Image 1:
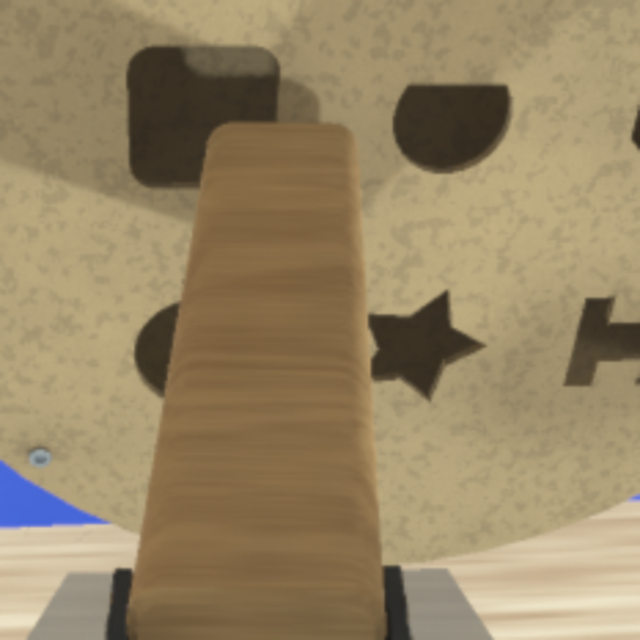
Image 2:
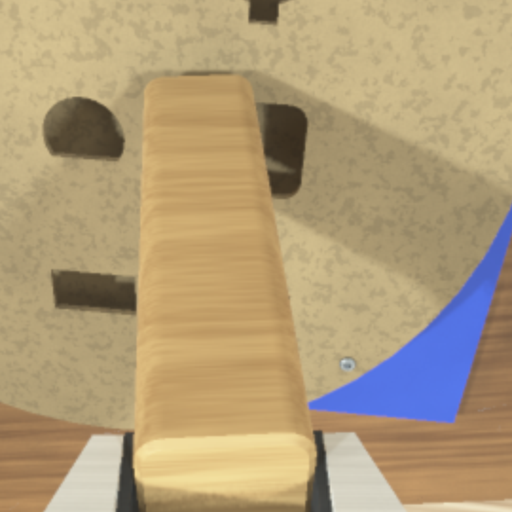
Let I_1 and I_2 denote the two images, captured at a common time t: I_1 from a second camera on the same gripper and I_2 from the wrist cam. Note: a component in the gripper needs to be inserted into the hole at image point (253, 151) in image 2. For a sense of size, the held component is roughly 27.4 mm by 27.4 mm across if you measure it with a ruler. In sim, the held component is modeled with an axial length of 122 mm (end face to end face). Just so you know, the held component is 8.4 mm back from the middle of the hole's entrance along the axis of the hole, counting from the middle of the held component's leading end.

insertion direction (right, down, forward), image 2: [0.09, -0.65, 0.75]
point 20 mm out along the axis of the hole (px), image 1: [212, 171]
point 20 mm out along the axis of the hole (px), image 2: [248, 186]
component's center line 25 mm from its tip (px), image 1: [278, 256]
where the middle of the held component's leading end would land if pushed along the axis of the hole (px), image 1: [277, 170]
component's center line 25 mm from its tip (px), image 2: [203, 174]

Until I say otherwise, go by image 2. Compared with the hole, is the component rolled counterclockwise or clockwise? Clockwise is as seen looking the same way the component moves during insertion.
counterclockwise

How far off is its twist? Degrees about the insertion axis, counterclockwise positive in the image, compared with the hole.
+2.8
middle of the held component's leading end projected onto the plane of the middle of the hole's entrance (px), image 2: [203, 111]

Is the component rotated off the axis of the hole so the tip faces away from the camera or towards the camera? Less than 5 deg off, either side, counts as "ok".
ok
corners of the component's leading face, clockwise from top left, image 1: [213, 126], [352, 127], [347, 252], [217, 251]
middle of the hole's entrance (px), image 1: [203, 119]
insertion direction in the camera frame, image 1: [-0.11, -0.66, 0.74]
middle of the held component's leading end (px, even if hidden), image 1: [282, 191]
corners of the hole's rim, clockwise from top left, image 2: [204, 98], [309, 106], [299, 200], [201, 192]
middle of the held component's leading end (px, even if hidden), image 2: [199, 124]

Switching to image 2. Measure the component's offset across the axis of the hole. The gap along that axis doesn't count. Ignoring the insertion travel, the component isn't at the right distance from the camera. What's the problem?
It's too close to the camera.

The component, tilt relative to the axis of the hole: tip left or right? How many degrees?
8.9 deg left

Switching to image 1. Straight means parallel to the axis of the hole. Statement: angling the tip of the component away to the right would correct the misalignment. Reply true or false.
false

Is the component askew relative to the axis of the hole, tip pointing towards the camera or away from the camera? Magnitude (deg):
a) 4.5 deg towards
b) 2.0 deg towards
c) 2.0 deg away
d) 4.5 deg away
d

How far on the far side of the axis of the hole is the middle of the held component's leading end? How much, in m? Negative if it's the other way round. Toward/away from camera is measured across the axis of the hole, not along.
+0.013

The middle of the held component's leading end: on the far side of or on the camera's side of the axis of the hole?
far side
